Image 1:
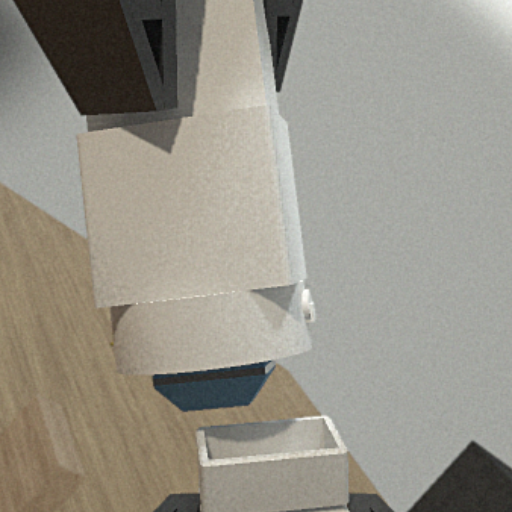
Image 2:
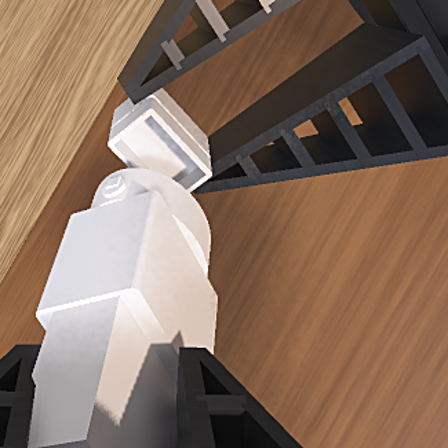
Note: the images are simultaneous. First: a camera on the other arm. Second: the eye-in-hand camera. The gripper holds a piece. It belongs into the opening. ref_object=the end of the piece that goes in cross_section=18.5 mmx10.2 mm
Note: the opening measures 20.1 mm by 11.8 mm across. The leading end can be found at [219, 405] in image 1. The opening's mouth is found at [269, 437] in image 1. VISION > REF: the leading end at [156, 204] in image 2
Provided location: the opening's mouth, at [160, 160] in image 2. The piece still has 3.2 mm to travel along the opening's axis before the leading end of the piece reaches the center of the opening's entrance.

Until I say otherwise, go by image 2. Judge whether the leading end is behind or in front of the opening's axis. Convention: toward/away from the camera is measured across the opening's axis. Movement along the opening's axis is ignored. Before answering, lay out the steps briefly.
Image 2: leading end at [156, 204], opening at [160, 160]
Image 1: leading end at [219, 405], opening at [269, 437]
Let g be the gap along the axis, d the offset away from image 2's camera, and s the offset to the right in image 2
s ≈ -0.6 mm
In image 2 it looks 10.7 mm out along the axis: 0.41 g + 0.91 d = 10.7
In image 1 it looks 5.5 mm out along the axis: 0.92 g + 0.23 d - 0.32 s = 5.5
Solving: g = 3.2 mm, d = 10.3 mm
Answer: behind

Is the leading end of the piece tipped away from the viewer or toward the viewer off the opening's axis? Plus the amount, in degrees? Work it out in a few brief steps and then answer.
Leading end at [156, 204]
50 mm back along its center line: [120, 376]
If it were straight, that would be at [151, 339]
The difference has a component of 43.1 px away from the viewer
At about 4.65 px/mm, that's 43.1 / 4.65 = 9.3 mm
Its tail end leans asin(9.3 / 50) = 11° that way, so its leading end points toward the viewer
Answer: toward, 11°

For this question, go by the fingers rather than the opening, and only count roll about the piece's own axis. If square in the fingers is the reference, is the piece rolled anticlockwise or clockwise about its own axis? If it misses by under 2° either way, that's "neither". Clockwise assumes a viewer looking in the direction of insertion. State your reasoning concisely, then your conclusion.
Across its leading end, its midline runs from [144, 208] to [167, 201]
Square in the fingers, that would run from [143, 203] to [168, 206]
So it's rolled about 28° anticlockwise
Answer: anticlockwise

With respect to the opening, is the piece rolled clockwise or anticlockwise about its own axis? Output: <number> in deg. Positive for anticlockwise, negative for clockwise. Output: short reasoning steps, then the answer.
Across its leading end, its midline runs from [144, 208] to [167, 201]
Matched to the opening, that would run from [146, 210] to [165, 199]
So it's rolled about 16° clockwise
Answer: -16

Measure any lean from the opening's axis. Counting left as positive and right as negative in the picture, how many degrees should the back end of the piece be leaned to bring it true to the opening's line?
-6°
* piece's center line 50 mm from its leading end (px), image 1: [184, 108]
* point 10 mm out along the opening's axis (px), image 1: [266, 376]
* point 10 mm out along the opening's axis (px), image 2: [159, 178]
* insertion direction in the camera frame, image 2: [0.08, -0.32, 0.95]
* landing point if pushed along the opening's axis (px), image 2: [156, 198]
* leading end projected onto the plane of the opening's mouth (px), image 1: [220, 423]

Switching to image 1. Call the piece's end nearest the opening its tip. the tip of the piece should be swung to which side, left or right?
left

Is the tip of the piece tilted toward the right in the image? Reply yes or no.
yes
